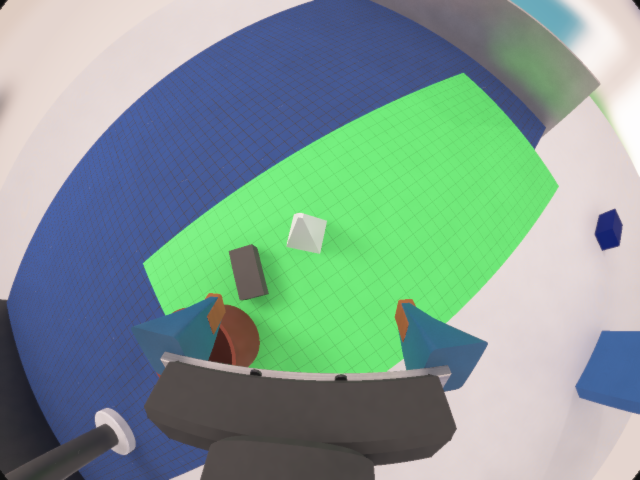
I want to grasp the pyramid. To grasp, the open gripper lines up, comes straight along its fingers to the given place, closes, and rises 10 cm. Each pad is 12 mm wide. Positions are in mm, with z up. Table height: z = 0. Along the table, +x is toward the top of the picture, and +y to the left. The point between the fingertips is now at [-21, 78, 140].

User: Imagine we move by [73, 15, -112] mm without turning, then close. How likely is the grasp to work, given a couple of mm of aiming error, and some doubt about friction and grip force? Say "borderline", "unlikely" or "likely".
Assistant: likely

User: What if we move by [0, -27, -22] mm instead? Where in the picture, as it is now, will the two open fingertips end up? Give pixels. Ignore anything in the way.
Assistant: [271, 303] and [422, 304]

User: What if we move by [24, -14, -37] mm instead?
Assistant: [260, 271] and [399, 274]

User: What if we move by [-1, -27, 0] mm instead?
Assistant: [264, 306] and [435, 306]

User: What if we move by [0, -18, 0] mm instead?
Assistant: [250, 304] and [422, 307]
